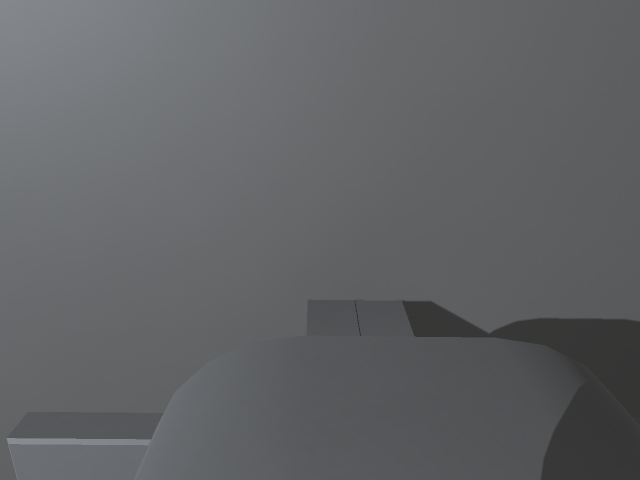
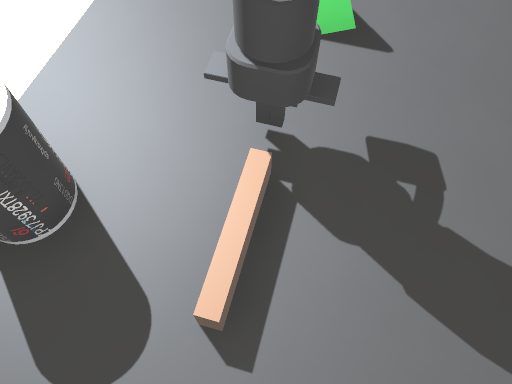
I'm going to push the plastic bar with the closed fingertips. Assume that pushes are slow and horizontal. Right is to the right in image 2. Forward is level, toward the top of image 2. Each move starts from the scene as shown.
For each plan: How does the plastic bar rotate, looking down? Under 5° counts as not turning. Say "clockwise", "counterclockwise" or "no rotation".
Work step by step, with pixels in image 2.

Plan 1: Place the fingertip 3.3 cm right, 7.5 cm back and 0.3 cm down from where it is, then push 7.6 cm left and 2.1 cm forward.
Center of mass: [237, 234]
Path: [314, 202] to [217, 178]
Looking along the push, its line passes 4.5 cm right of the center of mass.
Pushing on the right turns it counterclockwise.
Answer: counterclockwise

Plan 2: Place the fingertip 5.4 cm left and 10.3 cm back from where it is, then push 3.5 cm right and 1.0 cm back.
Center of mass: [237, 234]
Path: [198, 234] to [246, 247]
Looking along the push, its line passes 0.6 cm right of the center of mass.
Pushing on the right turns it counterclockwise.
Answer: counterclockwise
